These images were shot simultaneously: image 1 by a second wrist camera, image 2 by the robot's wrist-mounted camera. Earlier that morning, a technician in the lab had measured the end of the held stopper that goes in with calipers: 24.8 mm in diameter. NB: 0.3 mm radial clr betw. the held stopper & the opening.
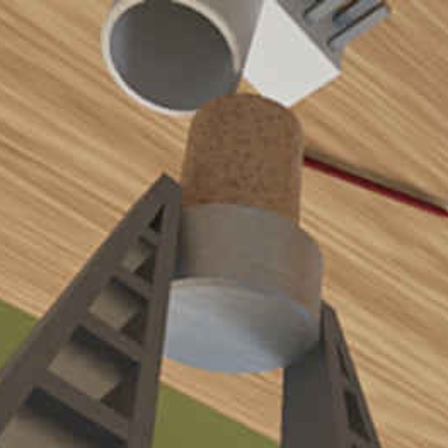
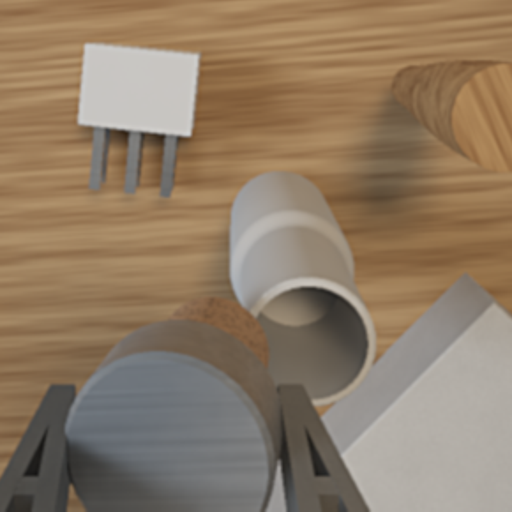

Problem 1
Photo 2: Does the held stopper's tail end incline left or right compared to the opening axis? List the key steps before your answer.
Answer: Tip at (214, 350)
30 mm back along its center line: (185, 414)
If it were straight, that would be at (209, 416)
The difference has a component of 24.0 px left
At about 5.63 px/mm, that's 24.0 / 5.63 = 4.3 mm
Its tail end leans asin(4.3 / 30) = 8° that way, so its tip points right
So: Left

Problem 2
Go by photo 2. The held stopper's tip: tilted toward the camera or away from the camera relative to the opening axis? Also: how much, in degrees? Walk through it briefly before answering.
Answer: Tip at (214, 350)
30 mm back along its center line: (185, 414)
If it were straight, that would be at (209, 416)
The difference has a component of 2.9 px toward the camera
At about 5.48 px/mm, that's 2.9 / 5.48 = 0.5 mm
Its tail end leans asin(0.5 / 30) = 1° that way, so its tip points away from the camera
So: 1° away

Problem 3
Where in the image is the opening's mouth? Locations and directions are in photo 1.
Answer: (171, 59)

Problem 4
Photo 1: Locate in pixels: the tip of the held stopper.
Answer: (245, 136)

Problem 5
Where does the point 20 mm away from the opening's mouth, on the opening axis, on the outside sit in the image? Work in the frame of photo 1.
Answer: (145, 130)

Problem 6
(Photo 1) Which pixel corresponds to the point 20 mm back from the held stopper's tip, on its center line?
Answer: (236, 216)

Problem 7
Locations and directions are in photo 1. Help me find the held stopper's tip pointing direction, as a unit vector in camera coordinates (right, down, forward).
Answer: [0.11, -0.92, 0.39]

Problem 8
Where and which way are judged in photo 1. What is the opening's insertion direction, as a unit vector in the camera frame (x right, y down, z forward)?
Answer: [0.22, -0.86, 0.46]

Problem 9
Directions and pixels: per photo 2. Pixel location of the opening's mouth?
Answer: (309, 343)

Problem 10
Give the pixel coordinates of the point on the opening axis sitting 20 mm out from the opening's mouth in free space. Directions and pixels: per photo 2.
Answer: (318, 382)

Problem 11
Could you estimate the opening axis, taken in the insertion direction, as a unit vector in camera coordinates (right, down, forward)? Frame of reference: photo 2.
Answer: [0.07, -0.07, 0.99]

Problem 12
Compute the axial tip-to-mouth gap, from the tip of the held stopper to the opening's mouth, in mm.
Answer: 4.5

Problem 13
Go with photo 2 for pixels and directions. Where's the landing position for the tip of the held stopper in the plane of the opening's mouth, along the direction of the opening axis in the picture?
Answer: (214, 342)

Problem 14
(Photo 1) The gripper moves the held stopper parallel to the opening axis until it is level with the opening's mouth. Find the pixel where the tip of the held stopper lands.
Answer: (250, 120)

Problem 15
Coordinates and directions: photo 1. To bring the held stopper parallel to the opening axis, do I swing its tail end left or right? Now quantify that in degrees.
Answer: 7° left

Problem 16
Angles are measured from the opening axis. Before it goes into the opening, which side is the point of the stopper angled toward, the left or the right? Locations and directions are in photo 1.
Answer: It's angled toward the left.
